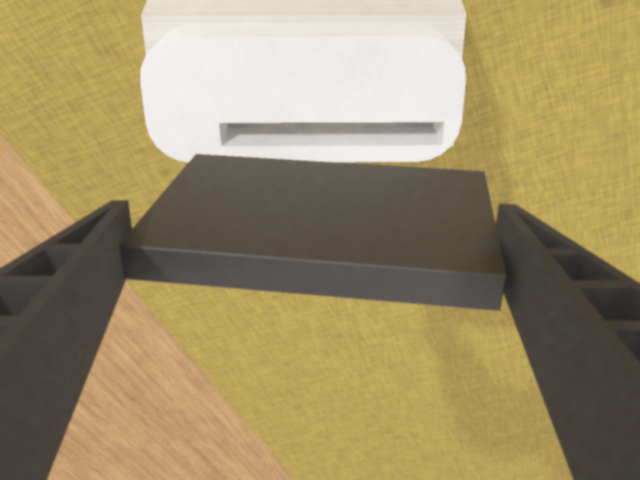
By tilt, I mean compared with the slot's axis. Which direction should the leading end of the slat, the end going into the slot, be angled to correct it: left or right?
left
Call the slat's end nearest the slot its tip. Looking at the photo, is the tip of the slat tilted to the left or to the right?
To the right.
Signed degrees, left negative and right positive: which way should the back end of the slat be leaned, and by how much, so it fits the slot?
+8°
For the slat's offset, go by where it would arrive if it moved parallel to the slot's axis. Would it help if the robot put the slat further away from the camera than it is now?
Yes
